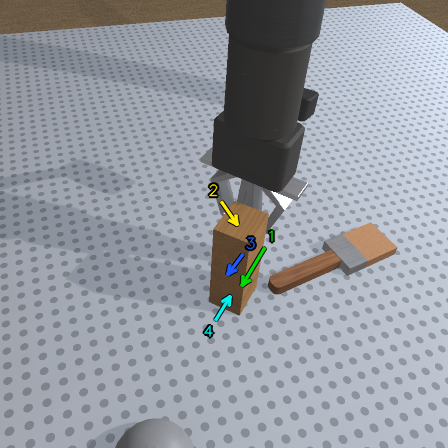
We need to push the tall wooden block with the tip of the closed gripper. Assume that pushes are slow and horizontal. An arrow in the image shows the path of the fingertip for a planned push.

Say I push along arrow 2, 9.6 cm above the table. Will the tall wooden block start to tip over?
Yes
